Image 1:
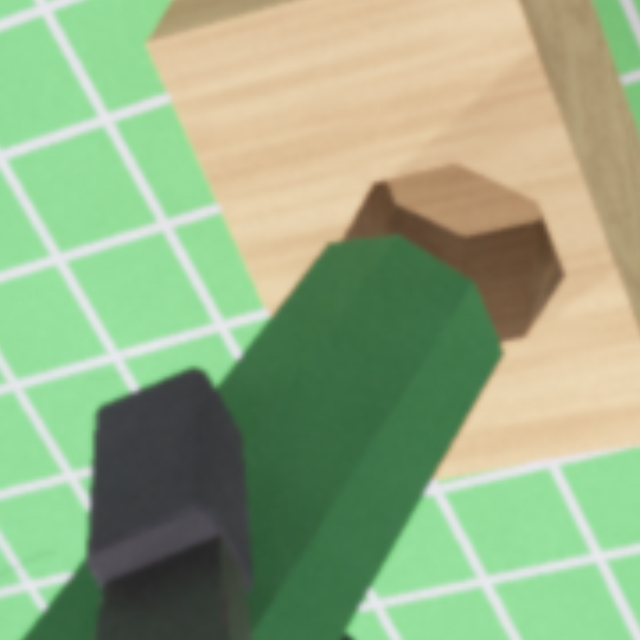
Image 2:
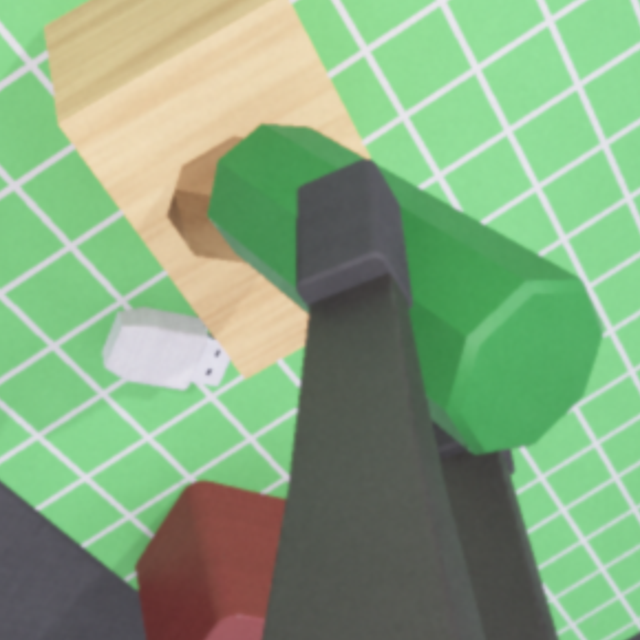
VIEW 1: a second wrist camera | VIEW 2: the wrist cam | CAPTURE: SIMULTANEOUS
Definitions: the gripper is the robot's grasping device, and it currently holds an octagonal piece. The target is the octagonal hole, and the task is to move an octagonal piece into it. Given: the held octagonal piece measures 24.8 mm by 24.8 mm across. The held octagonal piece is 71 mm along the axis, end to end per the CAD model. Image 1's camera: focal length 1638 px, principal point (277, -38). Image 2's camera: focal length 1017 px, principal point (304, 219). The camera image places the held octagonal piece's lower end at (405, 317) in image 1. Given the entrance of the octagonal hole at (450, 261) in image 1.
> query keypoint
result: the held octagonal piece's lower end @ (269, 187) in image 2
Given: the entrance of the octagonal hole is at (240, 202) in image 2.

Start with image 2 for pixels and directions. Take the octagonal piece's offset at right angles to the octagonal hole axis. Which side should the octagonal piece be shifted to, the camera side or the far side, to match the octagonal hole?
The far side, 3.7 mm.
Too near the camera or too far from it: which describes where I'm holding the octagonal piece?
Too near the camera.
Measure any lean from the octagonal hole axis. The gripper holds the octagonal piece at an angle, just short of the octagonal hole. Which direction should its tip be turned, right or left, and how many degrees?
Right, 17 degrees
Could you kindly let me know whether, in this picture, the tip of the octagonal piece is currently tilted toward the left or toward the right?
The tip is tilted toward the left.
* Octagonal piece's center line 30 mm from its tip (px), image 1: (294, 484)
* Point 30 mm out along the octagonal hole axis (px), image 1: (420, 418)
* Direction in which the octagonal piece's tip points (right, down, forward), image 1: [0.46, -0.44, 0.77]
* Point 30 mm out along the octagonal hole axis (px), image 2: (278, 291)
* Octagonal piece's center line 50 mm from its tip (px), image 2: (436, 304)
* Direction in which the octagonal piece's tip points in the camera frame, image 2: [-0.51, -0.36, 0.78]
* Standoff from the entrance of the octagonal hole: 5.5 mm
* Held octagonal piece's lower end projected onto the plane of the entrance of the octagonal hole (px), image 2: (262, 173)
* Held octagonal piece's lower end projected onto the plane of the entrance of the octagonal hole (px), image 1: (410, 291)
